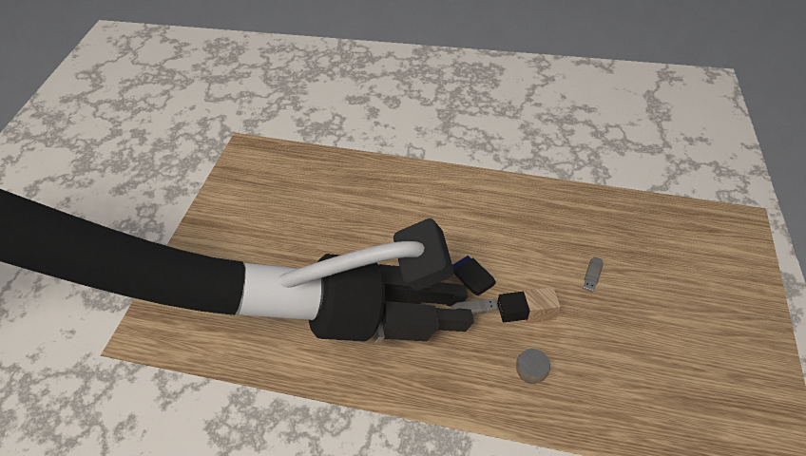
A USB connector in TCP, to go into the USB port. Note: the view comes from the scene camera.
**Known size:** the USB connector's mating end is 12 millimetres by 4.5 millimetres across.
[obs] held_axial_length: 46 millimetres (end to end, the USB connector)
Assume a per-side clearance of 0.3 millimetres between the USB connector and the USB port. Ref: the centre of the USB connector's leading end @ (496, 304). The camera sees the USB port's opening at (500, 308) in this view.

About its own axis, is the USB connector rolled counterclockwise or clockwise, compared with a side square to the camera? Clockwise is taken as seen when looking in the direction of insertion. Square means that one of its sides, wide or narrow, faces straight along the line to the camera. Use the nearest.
Counterclockwise

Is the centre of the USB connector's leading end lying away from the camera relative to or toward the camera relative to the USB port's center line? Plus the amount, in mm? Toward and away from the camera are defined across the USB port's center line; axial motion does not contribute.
Unclear from this view: somewhere between 9 mm toward and 10 mm away. I'd look again from closer, or from another side.

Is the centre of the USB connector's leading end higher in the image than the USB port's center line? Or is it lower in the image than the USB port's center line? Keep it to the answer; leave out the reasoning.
Higher

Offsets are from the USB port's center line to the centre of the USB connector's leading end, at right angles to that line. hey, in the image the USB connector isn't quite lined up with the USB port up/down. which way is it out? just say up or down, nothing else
up

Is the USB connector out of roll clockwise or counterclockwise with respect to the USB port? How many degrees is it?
Can't tell exactly from this view: probably between 16.0° clockwise and 25.0° counterclockwise. A closer look or another angle would help.

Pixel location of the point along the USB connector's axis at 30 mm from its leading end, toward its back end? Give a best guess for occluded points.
(467, 308)

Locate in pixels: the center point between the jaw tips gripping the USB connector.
(465, 308)

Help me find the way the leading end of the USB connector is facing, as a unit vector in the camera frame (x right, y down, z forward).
[0.99, -0.11, 0.09]

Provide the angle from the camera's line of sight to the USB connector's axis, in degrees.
77.3°

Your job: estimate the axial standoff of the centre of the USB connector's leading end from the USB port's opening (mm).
4 mm

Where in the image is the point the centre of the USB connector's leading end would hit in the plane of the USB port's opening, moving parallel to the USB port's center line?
(499, 304)
